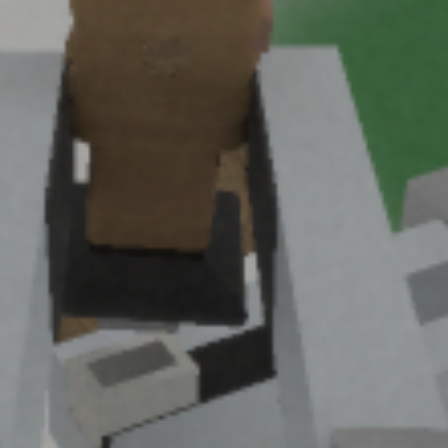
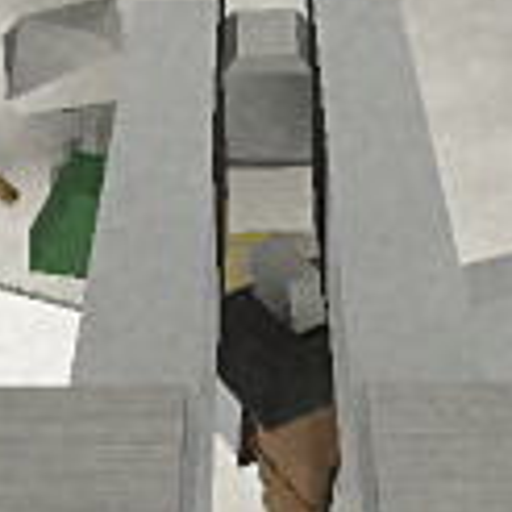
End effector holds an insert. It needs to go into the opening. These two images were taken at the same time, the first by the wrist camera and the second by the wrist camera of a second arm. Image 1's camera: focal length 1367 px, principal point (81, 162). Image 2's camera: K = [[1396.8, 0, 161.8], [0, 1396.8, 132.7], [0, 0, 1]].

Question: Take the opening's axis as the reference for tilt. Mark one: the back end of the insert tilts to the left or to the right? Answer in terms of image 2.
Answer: right
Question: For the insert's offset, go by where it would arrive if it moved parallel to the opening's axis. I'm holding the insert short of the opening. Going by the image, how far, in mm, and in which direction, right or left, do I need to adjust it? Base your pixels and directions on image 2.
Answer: 1.5 mm, left
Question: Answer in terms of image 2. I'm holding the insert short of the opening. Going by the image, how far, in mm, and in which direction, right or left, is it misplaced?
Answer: 1.5 mm, right
